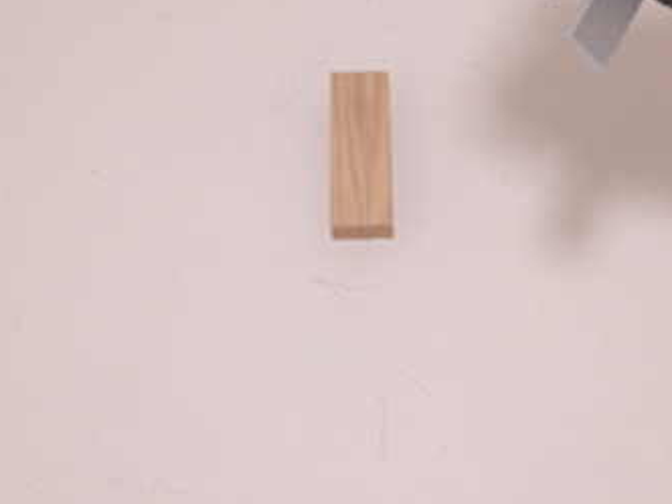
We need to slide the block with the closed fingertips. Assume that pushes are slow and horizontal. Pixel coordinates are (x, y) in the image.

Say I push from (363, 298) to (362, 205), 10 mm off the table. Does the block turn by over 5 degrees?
No.

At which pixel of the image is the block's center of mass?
(361, 153)

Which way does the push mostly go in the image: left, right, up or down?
up
